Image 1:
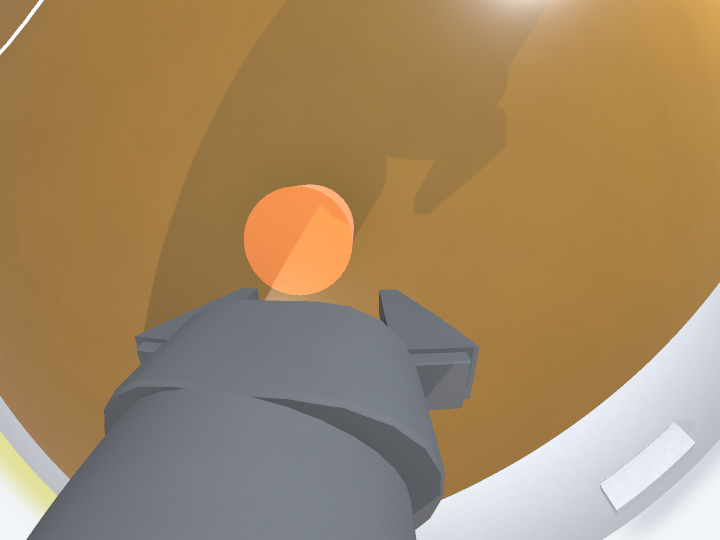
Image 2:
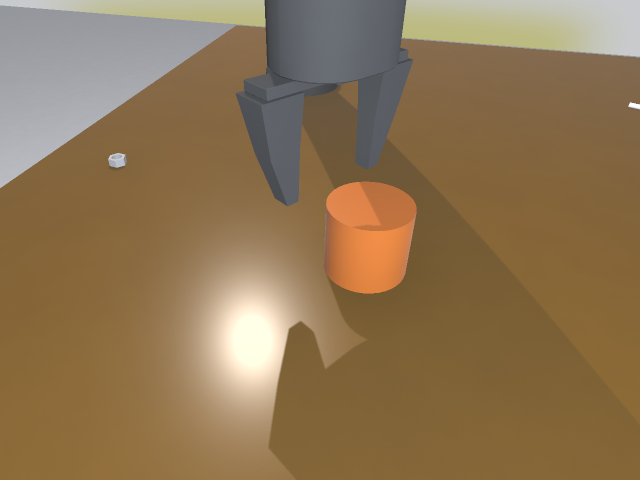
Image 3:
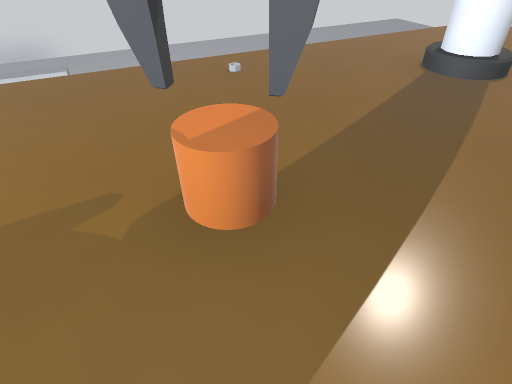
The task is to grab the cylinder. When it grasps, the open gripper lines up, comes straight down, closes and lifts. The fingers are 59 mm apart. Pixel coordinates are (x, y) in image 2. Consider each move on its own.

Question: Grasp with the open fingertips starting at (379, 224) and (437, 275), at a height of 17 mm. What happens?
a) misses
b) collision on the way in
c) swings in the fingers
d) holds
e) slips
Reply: b

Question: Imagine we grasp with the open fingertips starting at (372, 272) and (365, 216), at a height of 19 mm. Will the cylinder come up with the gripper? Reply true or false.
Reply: true

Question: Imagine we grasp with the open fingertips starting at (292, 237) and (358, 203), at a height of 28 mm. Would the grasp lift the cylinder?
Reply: No

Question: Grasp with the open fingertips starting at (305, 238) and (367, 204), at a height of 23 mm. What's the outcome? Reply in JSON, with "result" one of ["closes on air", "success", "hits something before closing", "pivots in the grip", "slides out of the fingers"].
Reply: {"result": "slides out of the fingers"}

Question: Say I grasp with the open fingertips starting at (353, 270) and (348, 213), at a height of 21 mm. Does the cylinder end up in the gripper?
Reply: Yes

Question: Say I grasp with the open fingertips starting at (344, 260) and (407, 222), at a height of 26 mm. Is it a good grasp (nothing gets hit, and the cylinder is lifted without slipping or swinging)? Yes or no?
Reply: Yes
